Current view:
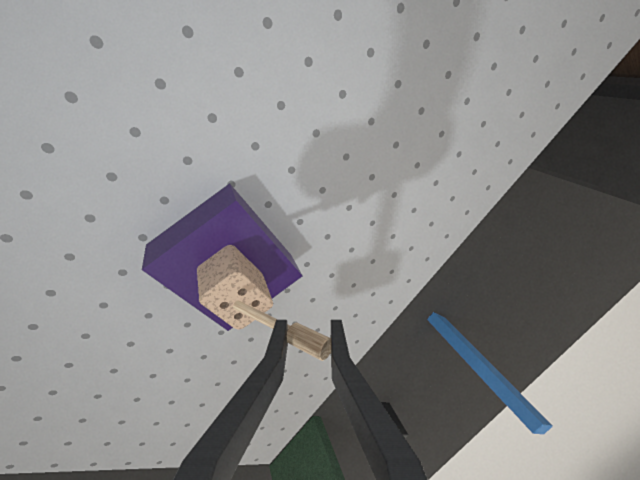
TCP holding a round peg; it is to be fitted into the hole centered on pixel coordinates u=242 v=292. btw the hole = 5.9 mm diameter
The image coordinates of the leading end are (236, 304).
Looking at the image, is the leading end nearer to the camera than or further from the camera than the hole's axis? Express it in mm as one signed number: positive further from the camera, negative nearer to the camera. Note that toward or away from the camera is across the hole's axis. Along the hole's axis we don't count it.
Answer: -1
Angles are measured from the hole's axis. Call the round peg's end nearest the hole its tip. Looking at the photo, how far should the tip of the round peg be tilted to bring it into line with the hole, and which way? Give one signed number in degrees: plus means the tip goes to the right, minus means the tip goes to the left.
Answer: 32°
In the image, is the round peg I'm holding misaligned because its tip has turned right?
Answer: No
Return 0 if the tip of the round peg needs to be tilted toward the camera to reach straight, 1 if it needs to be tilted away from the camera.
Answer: 0
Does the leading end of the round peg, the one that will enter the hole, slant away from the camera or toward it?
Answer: away
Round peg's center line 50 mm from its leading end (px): (299, 336)
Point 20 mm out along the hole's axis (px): (247, 313)
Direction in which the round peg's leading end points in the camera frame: [-0.79, -0.20, 0.57]
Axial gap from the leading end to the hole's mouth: 11 mm
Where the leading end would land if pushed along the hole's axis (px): (234, 293)
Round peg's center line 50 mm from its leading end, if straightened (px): (252, 374)
